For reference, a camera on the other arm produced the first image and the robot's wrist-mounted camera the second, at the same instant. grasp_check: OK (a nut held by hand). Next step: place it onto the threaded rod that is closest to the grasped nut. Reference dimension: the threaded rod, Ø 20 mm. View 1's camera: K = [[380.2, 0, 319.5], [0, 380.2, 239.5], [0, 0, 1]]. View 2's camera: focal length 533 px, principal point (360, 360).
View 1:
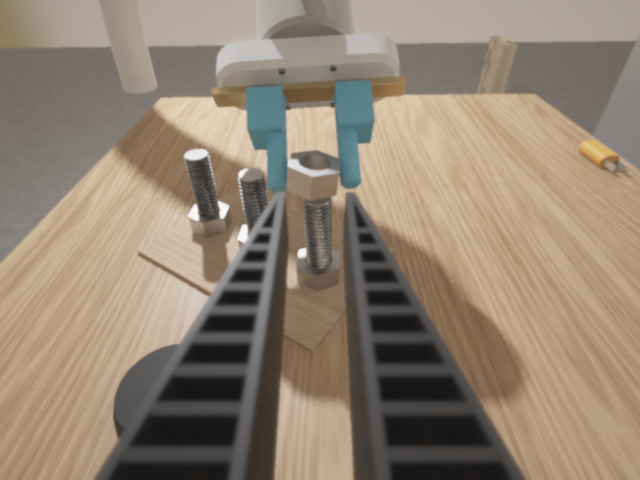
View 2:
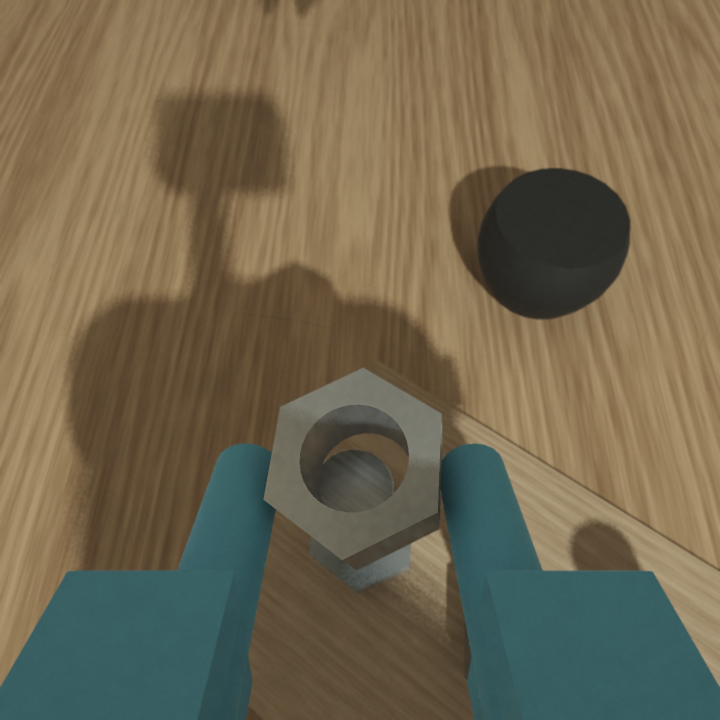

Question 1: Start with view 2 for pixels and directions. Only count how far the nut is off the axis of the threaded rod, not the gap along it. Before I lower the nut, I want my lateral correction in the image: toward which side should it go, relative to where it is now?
The left.
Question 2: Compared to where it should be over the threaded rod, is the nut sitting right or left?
right
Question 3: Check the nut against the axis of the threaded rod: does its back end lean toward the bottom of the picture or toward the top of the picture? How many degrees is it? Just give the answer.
0°
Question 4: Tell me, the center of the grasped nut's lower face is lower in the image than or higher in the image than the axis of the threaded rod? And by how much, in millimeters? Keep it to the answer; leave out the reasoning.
0.3 mm lower
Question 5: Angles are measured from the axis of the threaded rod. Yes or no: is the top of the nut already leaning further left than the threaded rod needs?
yes
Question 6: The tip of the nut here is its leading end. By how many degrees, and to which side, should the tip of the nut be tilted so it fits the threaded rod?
6° to the left
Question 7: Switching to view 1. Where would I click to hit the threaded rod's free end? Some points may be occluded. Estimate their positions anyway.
(317, 197)
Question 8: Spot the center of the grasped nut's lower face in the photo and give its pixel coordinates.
(312, 185)
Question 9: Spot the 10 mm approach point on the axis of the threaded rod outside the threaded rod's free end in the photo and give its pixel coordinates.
(317, 184)
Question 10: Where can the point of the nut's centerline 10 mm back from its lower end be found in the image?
(313, 172)
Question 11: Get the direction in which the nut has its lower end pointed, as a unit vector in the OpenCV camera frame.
[-0.10, 0.78, 0.62]
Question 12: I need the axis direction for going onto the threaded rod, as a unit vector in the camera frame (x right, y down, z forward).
[0.01, 0.78, 0.62]
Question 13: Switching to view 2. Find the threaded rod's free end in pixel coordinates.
(353, 487)
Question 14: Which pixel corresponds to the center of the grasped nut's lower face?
(366, 479)
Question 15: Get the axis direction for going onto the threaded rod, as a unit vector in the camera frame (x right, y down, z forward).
[0.04, 0.46, 0.89]
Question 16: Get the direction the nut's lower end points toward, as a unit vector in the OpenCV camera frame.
[0.15, 0.45, 0.88]
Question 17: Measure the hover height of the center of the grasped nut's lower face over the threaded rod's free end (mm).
8.7
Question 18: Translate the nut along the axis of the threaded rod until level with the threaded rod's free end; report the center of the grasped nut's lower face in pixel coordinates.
(367, 488)
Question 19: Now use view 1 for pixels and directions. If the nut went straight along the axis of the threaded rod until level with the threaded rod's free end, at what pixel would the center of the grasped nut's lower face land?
(312, 197)
